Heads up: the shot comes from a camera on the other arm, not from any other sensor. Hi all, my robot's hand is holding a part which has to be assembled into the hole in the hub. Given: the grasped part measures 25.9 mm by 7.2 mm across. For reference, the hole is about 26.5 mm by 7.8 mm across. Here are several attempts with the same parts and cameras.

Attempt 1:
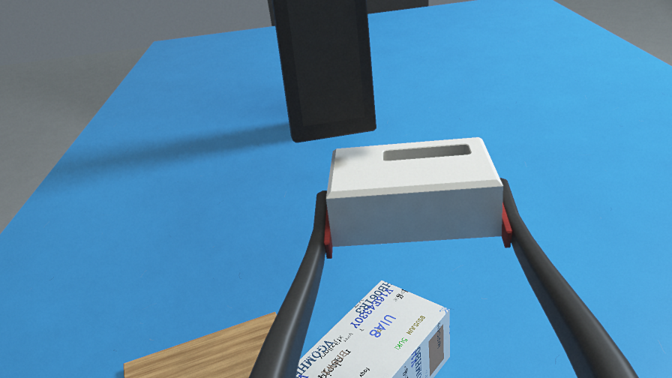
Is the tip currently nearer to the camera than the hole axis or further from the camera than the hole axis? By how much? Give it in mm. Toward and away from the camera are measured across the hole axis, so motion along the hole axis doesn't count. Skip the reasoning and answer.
0.8 mm further

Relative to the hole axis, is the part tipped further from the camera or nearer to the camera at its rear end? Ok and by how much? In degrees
5° further
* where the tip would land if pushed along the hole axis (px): (336, 158)
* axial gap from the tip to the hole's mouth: 8.3 mm

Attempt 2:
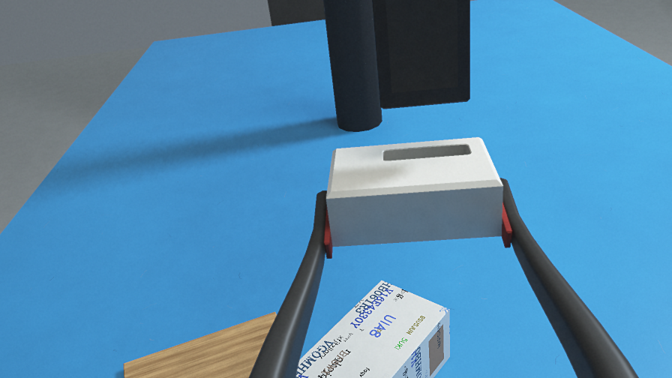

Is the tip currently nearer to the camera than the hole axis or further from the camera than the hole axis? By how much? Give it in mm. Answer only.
0.1 mm further

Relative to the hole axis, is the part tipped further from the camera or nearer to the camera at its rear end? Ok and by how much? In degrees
0°
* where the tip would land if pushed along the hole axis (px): (426, 152)
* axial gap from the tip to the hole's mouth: 16.2 mm

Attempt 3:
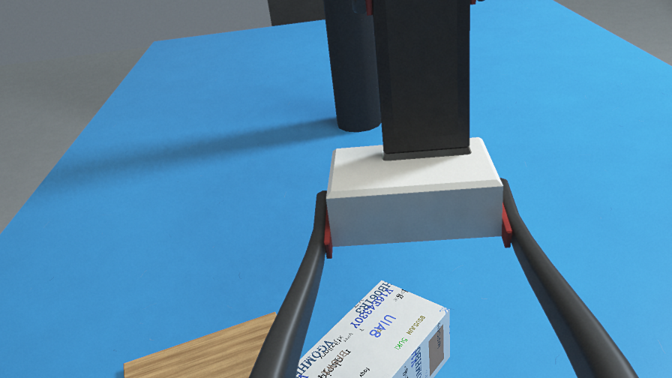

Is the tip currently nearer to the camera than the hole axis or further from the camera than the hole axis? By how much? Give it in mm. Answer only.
0.0 mm

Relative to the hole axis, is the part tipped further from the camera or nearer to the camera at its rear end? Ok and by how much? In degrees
0°
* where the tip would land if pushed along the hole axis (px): (425, 152)
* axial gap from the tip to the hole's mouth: 1.7 mm

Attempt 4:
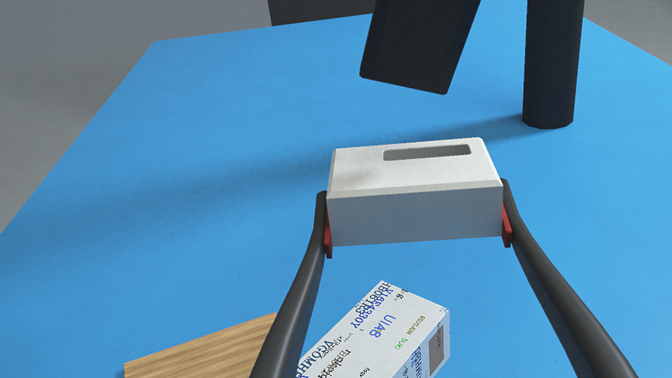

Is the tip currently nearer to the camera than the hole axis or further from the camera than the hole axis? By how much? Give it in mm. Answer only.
0.1 mm further

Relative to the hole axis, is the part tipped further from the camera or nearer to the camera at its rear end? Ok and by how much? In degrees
12° nearer
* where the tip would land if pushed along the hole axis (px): (406, 153)
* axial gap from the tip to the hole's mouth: 22.9 mm

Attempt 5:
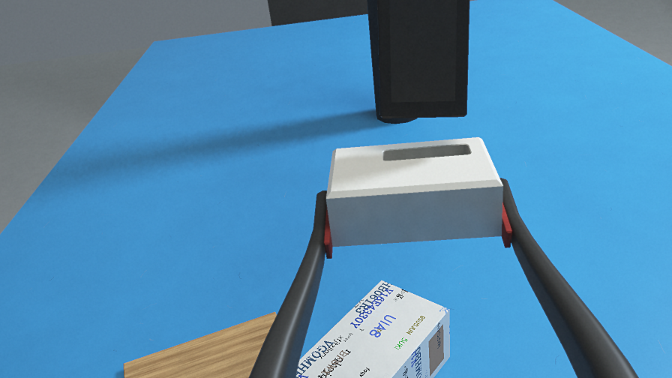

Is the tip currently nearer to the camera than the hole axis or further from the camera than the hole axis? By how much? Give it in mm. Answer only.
4.0 mm further

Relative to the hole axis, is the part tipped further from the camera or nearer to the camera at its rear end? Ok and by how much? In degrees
10° further
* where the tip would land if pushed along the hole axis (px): (424, 146)
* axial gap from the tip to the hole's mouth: 10.4 mm

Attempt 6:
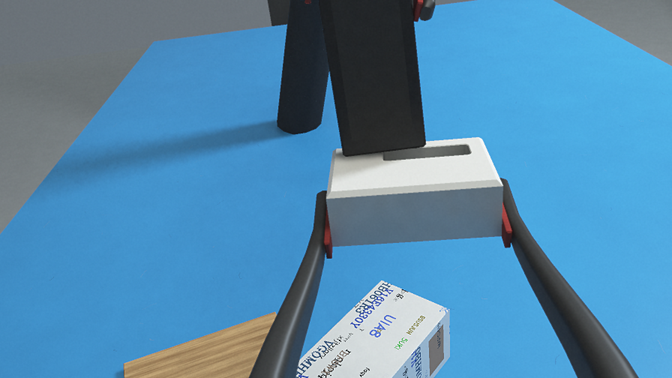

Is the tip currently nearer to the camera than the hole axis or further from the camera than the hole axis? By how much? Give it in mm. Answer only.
2.2 mm further

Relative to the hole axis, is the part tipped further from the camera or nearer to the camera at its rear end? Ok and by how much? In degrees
5° further
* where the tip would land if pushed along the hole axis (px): (384, 151)
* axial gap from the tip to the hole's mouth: 1.0 mm
